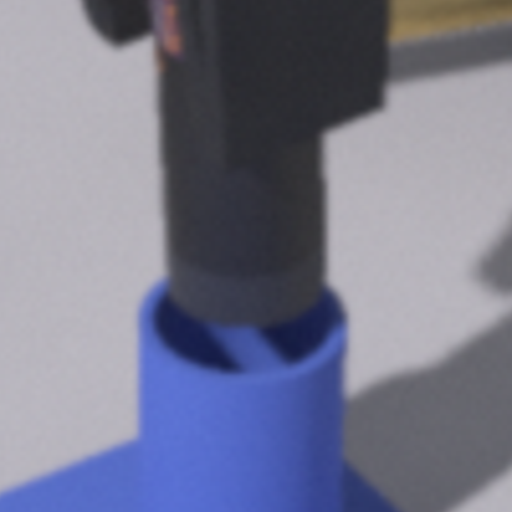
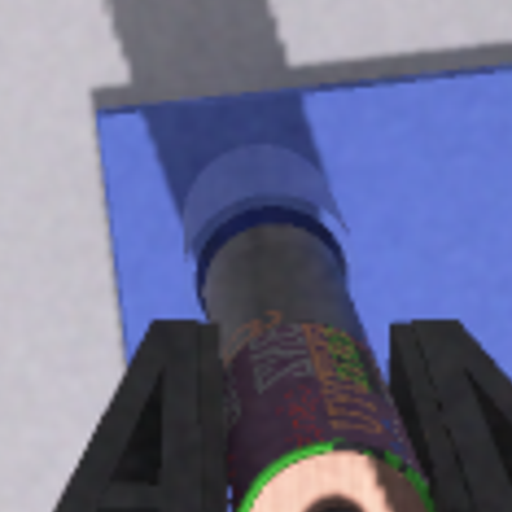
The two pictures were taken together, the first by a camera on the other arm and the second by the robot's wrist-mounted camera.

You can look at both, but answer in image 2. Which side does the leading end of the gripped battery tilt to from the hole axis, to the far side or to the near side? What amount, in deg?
3° to the near side
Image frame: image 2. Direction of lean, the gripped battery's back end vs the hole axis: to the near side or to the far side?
Far side
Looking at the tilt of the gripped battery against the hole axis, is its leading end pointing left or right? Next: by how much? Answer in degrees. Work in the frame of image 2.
1° left
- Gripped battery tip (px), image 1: (246, 279)
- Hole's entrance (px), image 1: (242, 318)
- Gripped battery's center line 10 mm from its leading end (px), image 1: (243, 190)
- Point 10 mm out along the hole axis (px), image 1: (244, 226)
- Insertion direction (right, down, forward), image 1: [-0.03, 0.81, 0.58]
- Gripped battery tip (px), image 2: (273, 288)
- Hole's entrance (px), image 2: (271, 280)
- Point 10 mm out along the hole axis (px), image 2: (277, 309)
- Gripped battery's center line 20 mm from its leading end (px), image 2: (293, 365)
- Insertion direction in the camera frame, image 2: [0.04, -0.20, 0.98]
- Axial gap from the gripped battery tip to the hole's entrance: 4.1 mm
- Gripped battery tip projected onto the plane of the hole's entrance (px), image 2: (270, 277)
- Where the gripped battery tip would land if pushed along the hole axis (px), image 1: (245, 316)
